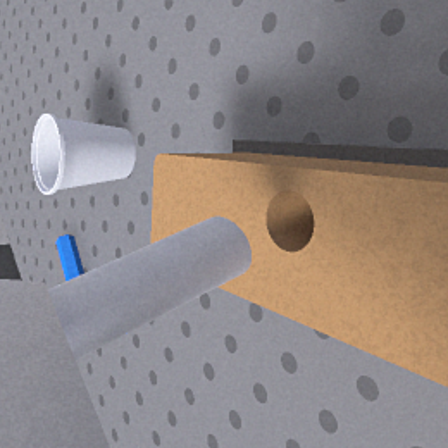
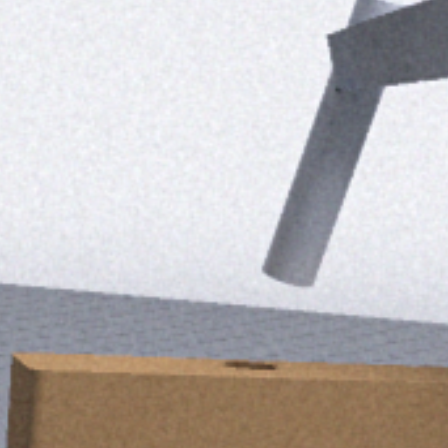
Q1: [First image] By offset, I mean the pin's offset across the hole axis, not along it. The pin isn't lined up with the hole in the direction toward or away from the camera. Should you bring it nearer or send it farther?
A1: Farther
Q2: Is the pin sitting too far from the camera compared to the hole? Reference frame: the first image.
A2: No
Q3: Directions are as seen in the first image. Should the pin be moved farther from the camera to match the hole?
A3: Yes
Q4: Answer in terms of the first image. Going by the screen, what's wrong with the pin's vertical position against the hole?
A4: It's low
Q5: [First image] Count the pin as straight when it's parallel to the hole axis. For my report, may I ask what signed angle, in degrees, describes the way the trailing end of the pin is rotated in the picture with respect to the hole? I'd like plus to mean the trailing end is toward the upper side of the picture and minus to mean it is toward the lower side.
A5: -16°
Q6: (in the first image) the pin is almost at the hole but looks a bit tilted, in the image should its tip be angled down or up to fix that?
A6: its tip should be angled down.
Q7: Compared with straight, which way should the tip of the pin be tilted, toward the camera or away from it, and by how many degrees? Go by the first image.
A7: Toward the camera, 7°
